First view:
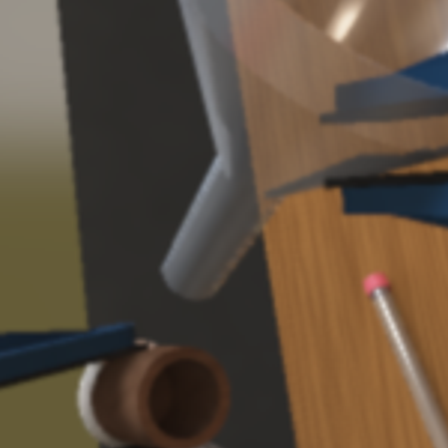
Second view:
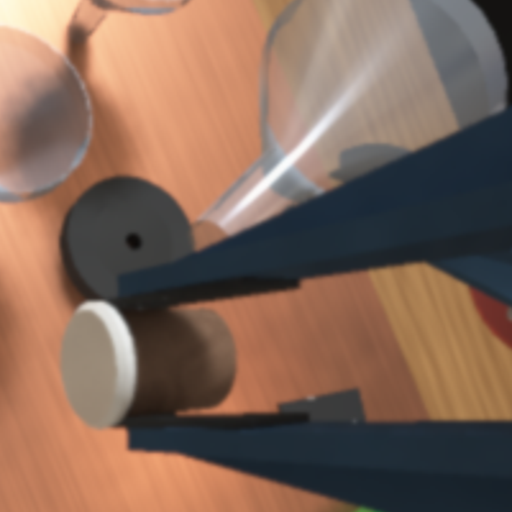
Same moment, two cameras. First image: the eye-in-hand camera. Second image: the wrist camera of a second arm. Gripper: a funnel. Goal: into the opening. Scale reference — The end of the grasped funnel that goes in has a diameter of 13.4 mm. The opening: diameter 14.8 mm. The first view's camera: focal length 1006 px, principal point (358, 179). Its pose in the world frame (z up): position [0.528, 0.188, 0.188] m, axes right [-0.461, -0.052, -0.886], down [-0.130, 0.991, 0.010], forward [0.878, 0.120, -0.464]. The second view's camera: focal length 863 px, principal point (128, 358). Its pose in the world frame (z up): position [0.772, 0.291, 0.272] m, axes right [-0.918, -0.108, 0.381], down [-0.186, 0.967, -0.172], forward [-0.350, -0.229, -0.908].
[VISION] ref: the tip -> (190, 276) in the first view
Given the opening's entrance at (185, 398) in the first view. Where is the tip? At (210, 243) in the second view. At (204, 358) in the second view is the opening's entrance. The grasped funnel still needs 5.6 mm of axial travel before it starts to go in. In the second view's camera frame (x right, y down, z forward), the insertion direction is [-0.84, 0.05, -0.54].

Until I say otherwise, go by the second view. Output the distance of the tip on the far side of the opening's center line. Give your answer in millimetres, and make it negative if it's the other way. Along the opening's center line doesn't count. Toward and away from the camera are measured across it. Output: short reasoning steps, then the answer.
The second view: tip at (210, 243), opening at (204, 358)
The first view: tip at (190, 276), opening at (185, 398)
Let g be the gap along the axis, d the offset away from the second view's camera, and s the offset downward in the second view
s ≈ -21.9 mm
In the second view it looks 2.7 mm out along the axis: 0.79 g - 0.61 d - 0.05 s = 2.7
In the first view it looks -1.4 mm out along the axis: 0.45 g + 0.82 d + 0.36 s = -1.4
Solving: g = 5.7 mm, d = 4.8 mm
Answer: 4.8
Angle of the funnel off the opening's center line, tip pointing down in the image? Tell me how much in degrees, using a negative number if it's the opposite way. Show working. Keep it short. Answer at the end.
Tip at (210, 243)
50 mm back along its center line: (334, 130)
If it were straight, that would be at (385, 248)
The difference has a component of 119.4 px up in the image
At about 4.47 px/mm, that's 119.4 / 4.47 = 26.7 mm
Its tail end leans asin(26.7 / 50) = 32° that way, so its tip points down in the image
Answer: 32
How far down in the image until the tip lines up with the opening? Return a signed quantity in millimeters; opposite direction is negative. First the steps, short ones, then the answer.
Tip at (210, 243), opening at (204, 358)
Gap along the axis ≈ 5.6 mm
Pushed straight in, it lands at (187, 243)
Its miss has a component of 115.6 px up in the image
Scale that way ≈ 5.27 px/mm
Offset = 115.6 / 5.27 = 21.9 mm
Answer: 21.9
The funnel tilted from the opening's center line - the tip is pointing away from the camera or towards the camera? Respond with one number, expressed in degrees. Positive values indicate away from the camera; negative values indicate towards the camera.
-10
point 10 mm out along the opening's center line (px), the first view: (210, 400)
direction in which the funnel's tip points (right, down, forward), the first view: [-0.47, 0.66, 0.58]
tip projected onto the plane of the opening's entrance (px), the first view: (176, 278)
